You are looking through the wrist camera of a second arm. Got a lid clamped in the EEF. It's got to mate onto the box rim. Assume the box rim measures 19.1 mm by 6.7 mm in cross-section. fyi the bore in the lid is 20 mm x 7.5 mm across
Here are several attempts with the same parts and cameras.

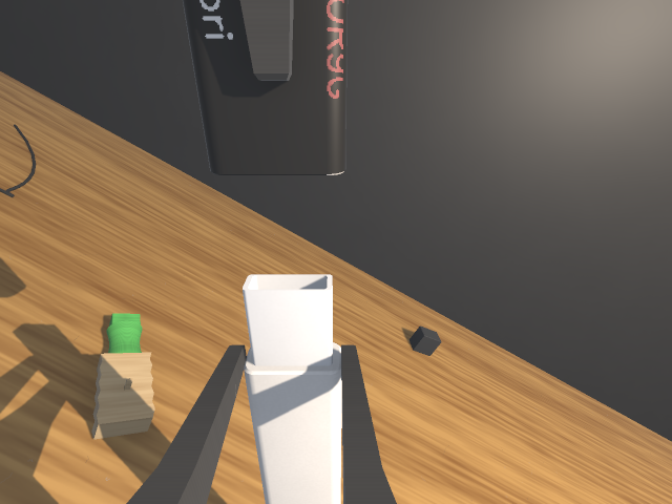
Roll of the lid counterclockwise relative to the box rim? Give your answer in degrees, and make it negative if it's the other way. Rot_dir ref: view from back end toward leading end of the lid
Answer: 0
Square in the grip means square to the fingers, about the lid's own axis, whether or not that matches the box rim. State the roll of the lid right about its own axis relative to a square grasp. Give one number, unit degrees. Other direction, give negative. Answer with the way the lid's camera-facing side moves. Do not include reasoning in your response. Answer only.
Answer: 0
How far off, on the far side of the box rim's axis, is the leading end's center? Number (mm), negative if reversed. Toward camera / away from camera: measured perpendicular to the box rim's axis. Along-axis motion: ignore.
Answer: 0.0
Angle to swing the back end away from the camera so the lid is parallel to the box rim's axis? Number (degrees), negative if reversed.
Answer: 0
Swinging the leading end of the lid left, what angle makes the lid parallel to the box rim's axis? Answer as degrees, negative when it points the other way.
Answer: 0
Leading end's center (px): (280, 168)
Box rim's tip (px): (288, 282)
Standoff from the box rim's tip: 24.8 mm

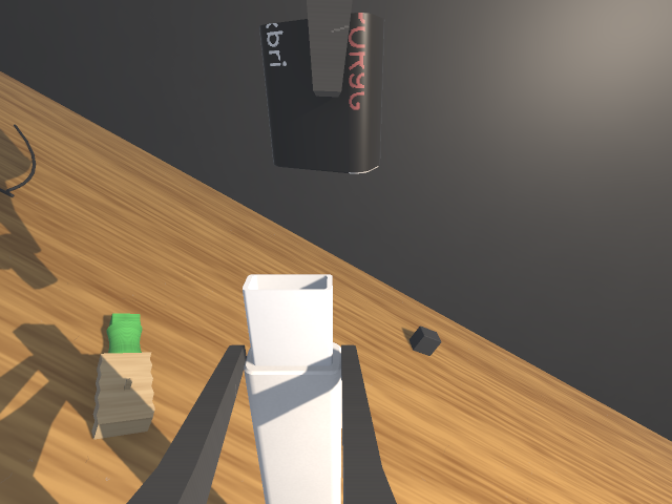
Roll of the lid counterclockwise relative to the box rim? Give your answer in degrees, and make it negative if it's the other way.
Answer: -28
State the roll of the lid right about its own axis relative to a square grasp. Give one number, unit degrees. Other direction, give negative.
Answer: -28
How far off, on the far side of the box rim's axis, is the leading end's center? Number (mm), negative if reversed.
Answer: +14.0
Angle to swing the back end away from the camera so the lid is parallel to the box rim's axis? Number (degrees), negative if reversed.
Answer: -1
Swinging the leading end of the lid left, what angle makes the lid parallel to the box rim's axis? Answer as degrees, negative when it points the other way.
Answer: +1
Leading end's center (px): (325, 165)
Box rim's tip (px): (288, 282)
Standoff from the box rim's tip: 22.2 mm

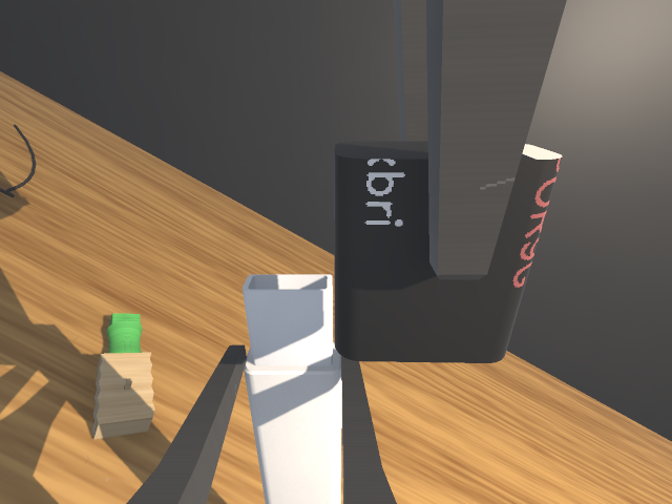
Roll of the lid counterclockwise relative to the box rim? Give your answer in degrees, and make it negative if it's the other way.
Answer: -1
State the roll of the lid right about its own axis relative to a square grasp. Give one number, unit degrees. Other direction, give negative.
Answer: 0
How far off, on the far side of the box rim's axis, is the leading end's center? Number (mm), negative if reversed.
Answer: -23.2
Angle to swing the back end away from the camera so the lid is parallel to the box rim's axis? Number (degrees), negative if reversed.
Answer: 0
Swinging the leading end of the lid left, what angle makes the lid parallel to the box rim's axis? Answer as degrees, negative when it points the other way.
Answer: 0
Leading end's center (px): (415, 335)
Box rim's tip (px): (288, 282)
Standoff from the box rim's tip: 5.0 mm

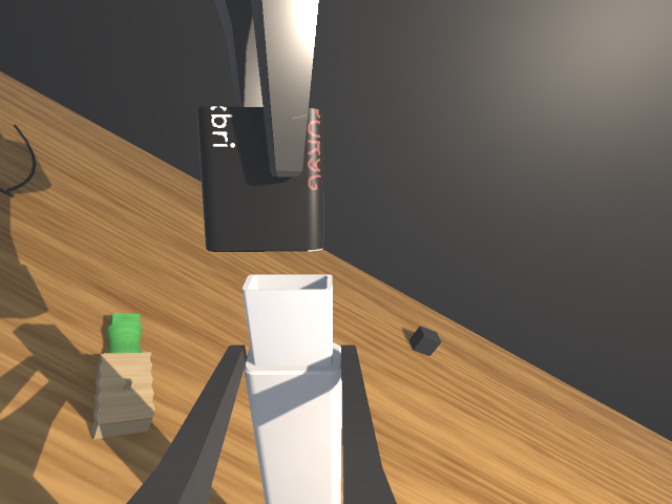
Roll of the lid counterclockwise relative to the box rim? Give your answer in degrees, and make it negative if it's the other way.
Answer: +3
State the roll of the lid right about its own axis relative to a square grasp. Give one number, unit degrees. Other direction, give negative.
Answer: -24
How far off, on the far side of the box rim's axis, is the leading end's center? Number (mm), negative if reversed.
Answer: +3.1
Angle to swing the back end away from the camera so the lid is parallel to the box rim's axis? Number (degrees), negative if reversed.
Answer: -16
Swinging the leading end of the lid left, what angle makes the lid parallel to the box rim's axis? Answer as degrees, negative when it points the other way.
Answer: -3
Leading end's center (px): (267, 247)
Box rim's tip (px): (288, 282)
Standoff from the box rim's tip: 7.3 mm
